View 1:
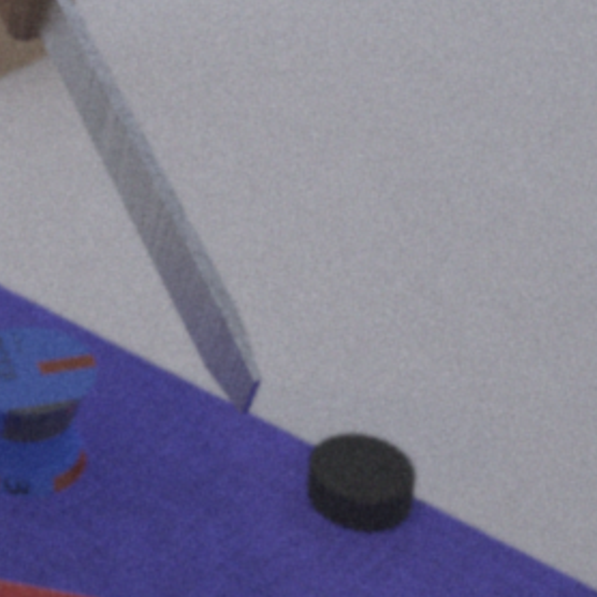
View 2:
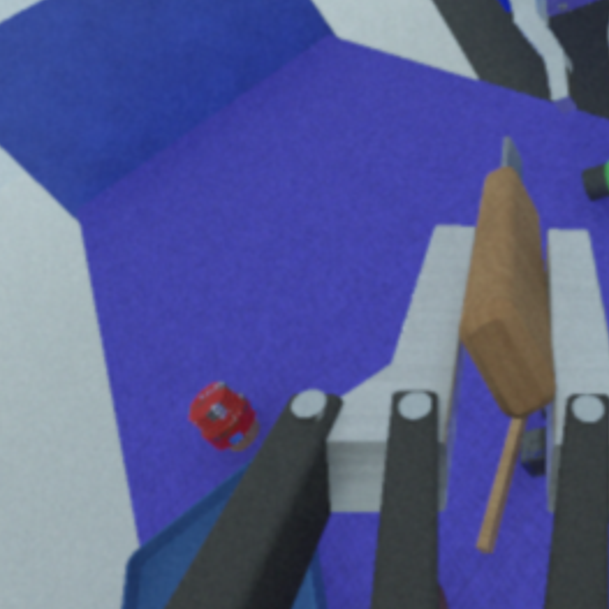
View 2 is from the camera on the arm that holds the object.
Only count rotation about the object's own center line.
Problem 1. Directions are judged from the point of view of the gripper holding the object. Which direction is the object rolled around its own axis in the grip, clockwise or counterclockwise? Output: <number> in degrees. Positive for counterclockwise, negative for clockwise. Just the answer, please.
31
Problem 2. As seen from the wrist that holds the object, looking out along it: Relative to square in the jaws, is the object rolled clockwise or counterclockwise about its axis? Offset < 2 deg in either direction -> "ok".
Counterclockwise
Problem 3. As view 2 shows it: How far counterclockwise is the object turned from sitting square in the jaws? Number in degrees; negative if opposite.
31
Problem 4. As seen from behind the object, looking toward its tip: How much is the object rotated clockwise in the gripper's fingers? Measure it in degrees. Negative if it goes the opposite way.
-31
